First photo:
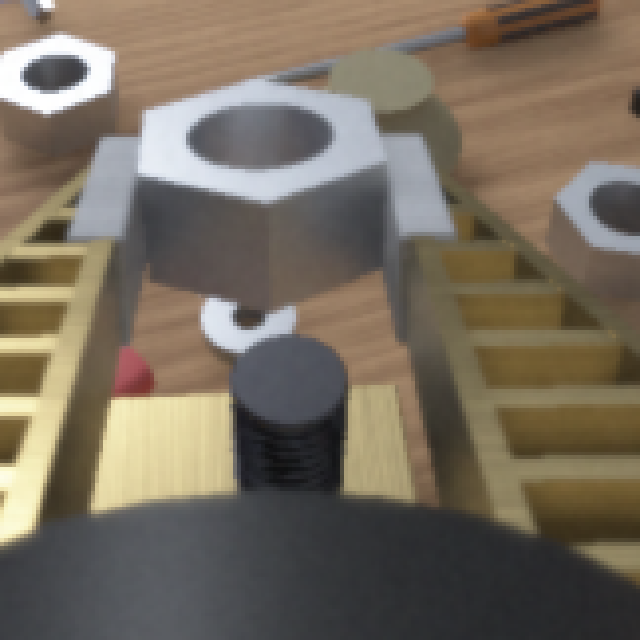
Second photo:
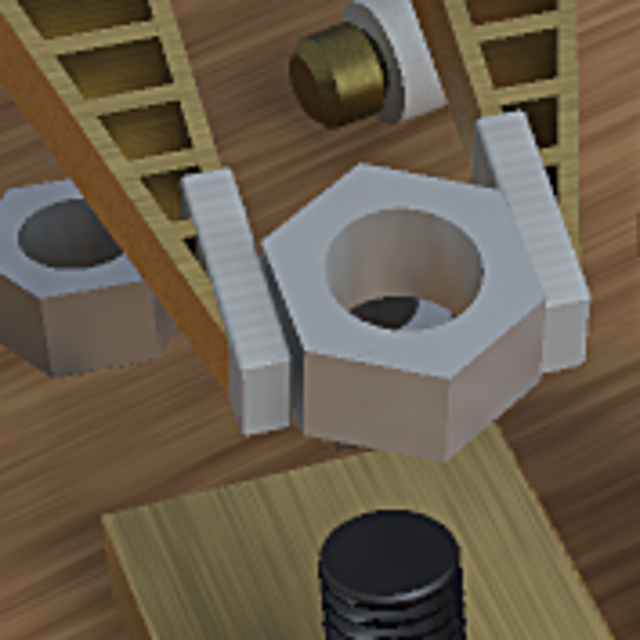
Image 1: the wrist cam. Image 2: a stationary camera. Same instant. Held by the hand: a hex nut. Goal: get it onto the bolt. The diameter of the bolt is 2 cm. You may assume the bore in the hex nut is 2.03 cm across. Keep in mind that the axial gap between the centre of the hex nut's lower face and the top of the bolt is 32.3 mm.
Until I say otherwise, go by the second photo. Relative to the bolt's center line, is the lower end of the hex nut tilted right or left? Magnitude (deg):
left, 4.1 degrees

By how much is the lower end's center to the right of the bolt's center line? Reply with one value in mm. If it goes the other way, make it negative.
+4

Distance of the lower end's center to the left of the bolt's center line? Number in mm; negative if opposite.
-4

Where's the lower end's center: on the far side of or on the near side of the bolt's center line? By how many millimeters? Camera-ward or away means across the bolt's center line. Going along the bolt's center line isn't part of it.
far side, 1 mm

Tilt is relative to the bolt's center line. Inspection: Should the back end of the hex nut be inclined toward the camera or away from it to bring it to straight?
The back end should be inclined 12.8° away from the camera.

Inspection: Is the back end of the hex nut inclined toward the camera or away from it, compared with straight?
The back end is inclined 12.8° toward the camera.

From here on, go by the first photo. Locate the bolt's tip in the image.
(289, 377)

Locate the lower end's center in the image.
(264, 240)

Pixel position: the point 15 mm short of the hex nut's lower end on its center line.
(260, 147)

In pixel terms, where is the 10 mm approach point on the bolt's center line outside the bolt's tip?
(289, 337)

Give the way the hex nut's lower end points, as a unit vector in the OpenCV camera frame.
[0.02, 0.88, 0.47]

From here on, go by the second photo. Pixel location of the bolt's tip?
(389, 552)

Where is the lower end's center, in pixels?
(400, 356)

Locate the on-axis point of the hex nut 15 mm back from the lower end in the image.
(403, 279)

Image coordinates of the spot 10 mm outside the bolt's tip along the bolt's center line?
(384, 495)

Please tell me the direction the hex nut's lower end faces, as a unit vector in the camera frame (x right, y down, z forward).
[-0.08, 0.51, 0.86]

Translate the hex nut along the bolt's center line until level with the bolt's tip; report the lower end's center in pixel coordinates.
(414, 545)

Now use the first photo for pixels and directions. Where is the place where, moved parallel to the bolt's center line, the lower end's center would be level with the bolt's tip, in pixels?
(266, 379)

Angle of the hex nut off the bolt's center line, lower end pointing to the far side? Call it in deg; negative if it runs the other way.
-13.3
